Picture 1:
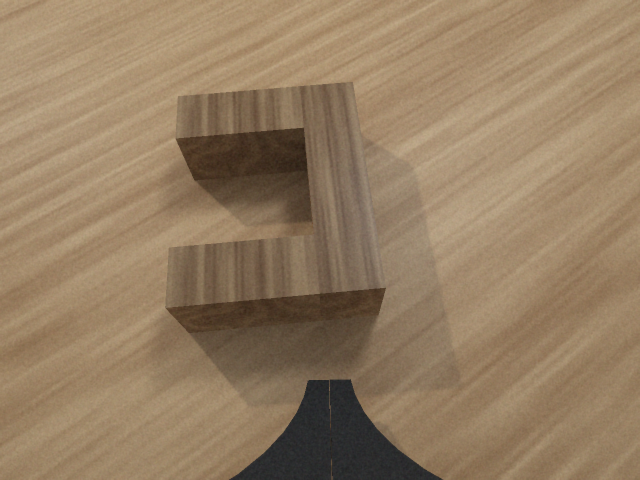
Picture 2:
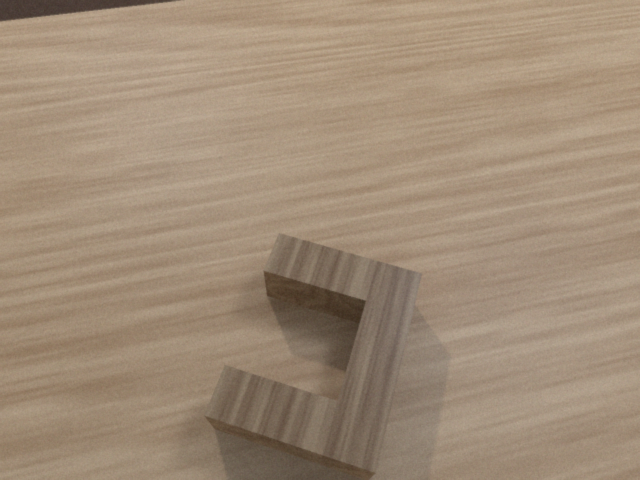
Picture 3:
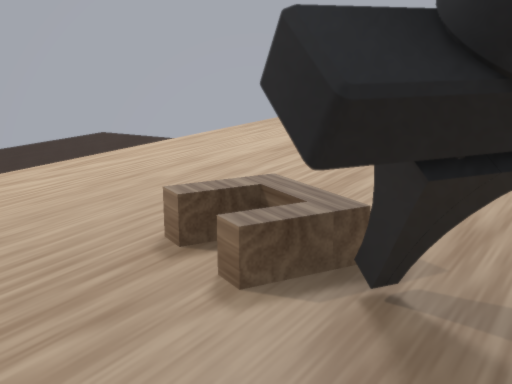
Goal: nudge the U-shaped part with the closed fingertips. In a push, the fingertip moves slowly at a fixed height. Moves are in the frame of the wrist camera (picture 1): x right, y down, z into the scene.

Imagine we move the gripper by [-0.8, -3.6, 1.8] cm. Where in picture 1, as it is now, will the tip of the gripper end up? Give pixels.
[307, 286]

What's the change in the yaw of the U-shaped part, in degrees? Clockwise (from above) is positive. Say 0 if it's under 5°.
0
